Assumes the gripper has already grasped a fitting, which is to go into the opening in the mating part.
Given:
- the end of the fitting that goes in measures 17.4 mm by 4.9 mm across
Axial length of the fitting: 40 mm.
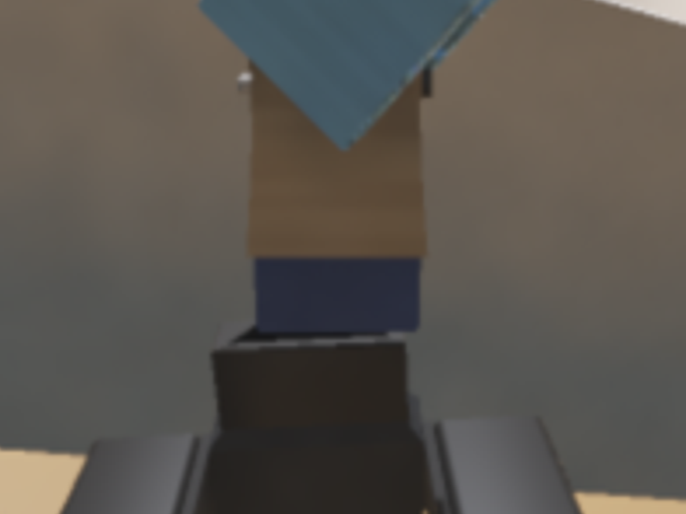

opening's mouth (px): (309, 330)
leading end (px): (338, 326)
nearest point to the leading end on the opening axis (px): (308, 310)
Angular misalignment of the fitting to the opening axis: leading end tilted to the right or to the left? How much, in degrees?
left, 3°
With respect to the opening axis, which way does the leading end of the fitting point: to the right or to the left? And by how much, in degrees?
left, 3°
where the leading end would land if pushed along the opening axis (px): (339, 346)
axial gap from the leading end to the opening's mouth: 2 mm
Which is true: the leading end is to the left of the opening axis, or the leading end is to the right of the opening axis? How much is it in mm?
right, 3 mm
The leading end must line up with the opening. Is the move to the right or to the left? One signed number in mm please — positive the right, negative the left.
-3
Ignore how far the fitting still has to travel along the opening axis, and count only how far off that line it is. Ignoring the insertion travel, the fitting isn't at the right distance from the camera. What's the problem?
It's too close to the camera.
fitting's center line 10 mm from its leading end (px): (337, 233)
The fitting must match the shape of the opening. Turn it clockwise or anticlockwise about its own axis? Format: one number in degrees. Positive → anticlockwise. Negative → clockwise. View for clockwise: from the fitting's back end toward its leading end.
-1
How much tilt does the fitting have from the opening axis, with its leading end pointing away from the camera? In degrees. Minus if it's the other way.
-6
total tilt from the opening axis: 7°
